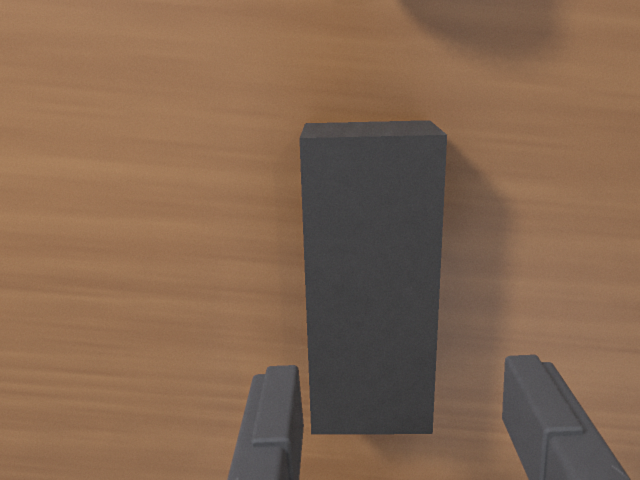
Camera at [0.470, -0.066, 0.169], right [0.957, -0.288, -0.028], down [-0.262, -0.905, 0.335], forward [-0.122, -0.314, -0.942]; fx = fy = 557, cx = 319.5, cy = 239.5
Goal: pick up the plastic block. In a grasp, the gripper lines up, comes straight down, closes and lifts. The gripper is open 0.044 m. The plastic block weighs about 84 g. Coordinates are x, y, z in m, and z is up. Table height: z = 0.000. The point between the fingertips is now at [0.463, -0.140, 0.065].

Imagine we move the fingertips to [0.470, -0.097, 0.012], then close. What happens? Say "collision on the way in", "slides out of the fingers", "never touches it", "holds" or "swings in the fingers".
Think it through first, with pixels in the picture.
Open fingertips: [290, 157] and [446, 147]
Their height above the table: 0.012 m
Way in: clear.
The fingers overlap it by 0.015 m from their tips.
Width at the pads: 0.037 m
Once gripped, the pads press on it head-on.
Weight: about 84 g
Center of mass: [369, 280], 0.040 m horizontally from the middle of where it's gripped
The pads can hold that.
Answer: holds

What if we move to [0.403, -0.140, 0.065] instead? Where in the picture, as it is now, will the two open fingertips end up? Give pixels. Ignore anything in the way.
[55, 455] and [241, 448]

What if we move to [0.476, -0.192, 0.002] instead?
[390, 402] and [516, 397]
